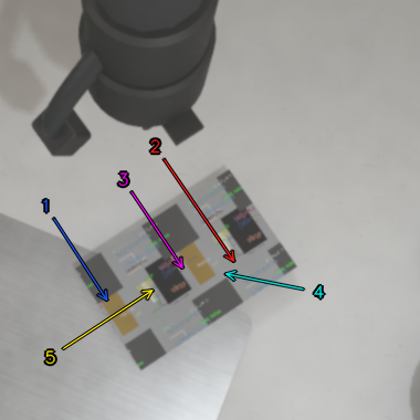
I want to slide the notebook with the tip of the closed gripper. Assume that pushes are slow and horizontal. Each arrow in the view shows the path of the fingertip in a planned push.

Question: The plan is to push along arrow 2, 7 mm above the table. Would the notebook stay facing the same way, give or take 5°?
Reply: No.
